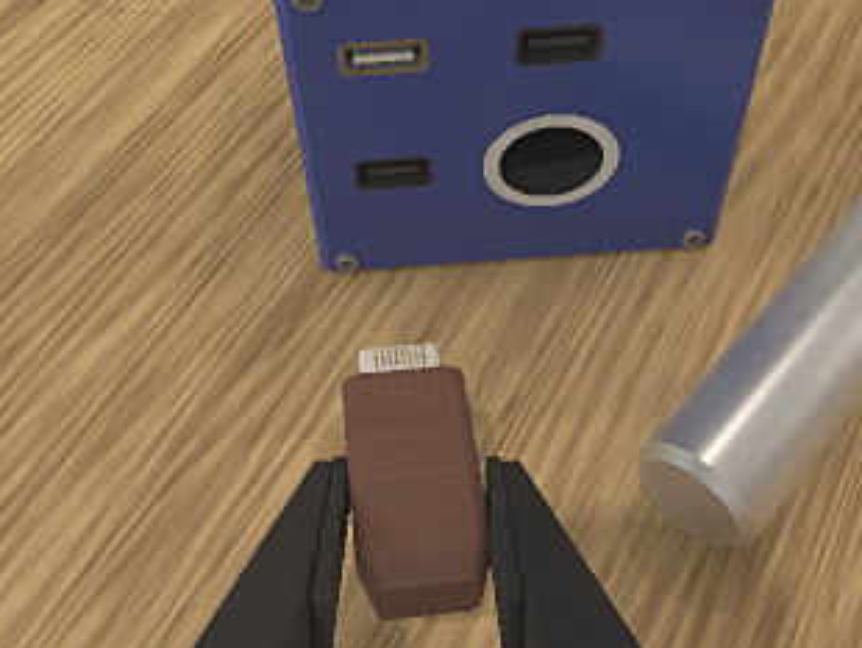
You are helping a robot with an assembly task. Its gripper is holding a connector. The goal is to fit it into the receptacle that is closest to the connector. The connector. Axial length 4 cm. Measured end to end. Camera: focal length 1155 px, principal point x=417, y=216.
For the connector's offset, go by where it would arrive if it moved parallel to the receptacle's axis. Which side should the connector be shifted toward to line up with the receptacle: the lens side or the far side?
the far side
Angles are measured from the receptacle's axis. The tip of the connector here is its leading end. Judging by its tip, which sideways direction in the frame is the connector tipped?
Left
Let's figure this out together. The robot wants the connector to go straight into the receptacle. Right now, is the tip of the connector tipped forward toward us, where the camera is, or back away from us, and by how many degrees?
Back away from us, 6 degrees.
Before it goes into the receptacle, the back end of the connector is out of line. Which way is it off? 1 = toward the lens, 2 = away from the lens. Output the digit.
1
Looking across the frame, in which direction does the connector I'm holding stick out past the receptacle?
To the left.
